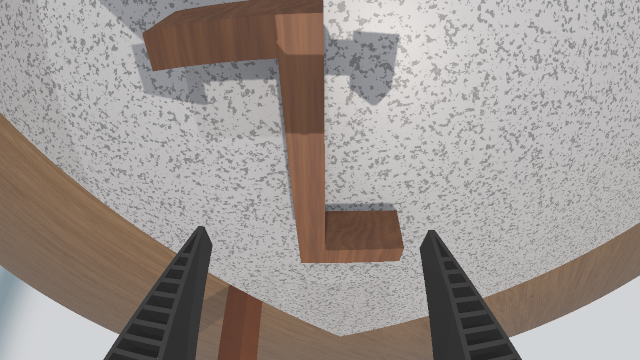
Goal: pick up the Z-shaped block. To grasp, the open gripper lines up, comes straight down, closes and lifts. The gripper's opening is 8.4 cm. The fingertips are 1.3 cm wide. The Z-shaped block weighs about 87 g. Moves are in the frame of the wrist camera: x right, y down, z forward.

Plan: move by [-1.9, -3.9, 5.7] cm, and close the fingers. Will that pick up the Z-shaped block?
Yes

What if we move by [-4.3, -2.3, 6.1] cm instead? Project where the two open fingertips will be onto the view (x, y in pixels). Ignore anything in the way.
[179, 178] and [315, 181]

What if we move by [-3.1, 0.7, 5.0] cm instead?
[190, 230] and [338, 236]

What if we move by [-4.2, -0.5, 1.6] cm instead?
[142, 214] and [317, 222]

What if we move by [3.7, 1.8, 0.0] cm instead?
[303, 284] and [497, 274]
